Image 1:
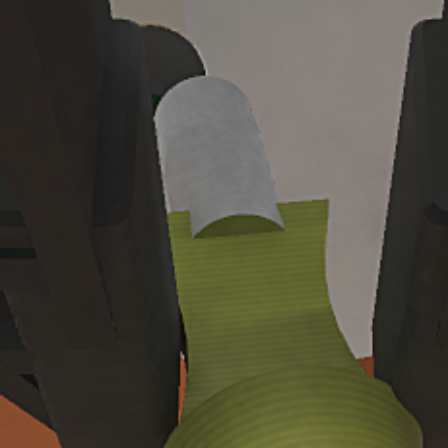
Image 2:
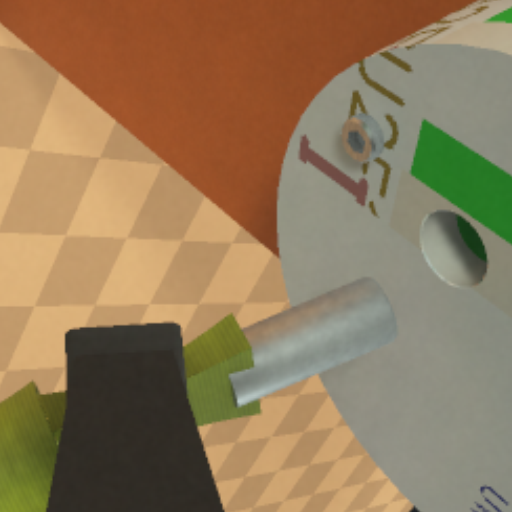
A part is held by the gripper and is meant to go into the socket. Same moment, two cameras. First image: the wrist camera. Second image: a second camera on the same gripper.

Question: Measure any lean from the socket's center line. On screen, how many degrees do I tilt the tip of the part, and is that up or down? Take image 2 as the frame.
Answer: 8°, up
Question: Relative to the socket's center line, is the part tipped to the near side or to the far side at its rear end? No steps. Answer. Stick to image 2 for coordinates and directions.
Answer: far side
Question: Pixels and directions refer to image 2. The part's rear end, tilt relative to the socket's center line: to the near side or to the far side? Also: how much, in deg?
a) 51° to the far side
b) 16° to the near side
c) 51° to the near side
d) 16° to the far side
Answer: d
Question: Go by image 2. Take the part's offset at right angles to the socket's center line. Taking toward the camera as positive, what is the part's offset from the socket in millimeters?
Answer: -4.7 mm
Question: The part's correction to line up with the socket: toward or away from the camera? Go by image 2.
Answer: Toward
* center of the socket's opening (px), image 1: [153, 81]
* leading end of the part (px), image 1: [203, 119]
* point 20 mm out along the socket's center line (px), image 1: [129, 150]
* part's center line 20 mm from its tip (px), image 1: [240, 266]
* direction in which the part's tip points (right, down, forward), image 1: [-0.17, -0.73, 0.66]
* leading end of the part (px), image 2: [380, 308]
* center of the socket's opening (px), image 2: [452, 249]
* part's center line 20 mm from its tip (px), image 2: [219, 376]
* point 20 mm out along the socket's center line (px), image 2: [314, 331]
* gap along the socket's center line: 8.6 mm
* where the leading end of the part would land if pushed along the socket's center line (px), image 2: [436, 274]
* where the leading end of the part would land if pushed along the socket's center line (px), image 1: [208, 92]
